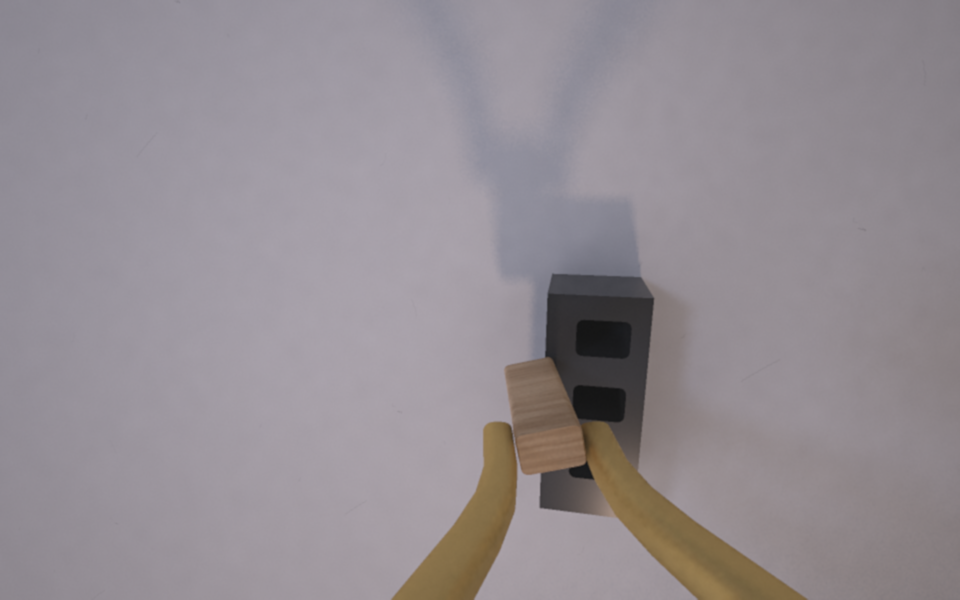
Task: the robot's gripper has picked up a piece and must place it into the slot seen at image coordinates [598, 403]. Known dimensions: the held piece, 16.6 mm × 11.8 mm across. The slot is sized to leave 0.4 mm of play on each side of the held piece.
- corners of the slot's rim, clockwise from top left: (573, 384), (626, 388), (623, 423), (571, 418)
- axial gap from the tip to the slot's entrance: 3.6 mm

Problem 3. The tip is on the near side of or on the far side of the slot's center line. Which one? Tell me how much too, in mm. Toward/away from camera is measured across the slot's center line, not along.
near side, 9.3 mm

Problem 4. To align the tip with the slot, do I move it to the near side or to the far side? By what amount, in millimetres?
far side, 9.3 mm

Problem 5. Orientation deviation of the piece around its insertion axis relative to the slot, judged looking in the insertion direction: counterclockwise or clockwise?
counterclockwise
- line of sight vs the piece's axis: 24 degrees
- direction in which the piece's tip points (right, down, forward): [0.00, -0.25, 0.97]
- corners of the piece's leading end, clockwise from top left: (502, 365), (551, 355), (558, 387), (509, 397)
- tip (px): (530, 376)
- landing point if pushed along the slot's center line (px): (531, 372)
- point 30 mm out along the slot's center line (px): (603, 451)

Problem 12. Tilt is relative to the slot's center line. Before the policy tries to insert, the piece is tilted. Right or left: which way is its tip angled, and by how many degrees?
Left, 11 degrees

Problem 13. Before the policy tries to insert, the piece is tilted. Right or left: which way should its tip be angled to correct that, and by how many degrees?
Right, 11 degrees

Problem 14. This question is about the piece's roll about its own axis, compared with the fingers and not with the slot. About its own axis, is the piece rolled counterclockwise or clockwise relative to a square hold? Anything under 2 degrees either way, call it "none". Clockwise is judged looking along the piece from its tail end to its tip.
counterclockwise
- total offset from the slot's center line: 24.8 mm
